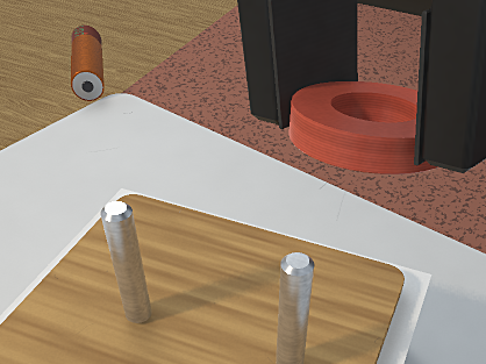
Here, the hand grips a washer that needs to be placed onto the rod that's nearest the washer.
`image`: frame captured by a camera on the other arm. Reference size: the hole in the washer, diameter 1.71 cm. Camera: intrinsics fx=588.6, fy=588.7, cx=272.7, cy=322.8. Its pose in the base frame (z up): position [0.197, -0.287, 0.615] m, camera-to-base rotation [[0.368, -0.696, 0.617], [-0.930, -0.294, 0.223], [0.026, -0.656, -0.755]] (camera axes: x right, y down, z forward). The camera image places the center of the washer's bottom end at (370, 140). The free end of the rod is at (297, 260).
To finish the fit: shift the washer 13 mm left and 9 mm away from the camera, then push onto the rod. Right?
Not yet. Tilt the washer's tail end 11° toward the camera, pivoting on its lower end. Then make that move, and slide it straight on.

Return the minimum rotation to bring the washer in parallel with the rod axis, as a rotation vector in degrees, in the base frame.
[2, -11, 0]

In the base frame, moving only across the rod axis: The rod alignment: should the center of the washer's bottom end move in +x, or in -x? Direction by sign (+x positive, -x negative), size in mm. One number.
6

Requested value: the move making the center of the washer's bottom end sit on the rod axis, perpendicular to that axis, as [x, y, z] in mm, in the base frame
[5.5, 14.5, 0.0]

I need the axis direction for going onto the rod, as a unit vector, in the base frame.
[0.00, 0.00, -1.00]

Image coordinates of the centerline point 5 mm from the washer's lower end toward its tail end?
(374, 115)

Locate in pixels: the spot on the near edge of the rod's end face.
(296, 268)

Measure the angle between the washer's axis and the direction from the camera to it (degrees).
70

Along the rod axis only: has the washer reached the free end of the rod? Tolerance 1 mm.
no

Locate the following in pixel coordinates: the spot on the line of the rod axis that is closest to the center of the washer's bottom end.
(309, 111)

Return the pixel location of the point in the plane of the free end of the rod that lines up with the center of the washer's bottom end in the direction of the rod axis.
(344, 289)

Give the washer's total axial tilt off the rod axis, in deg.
11
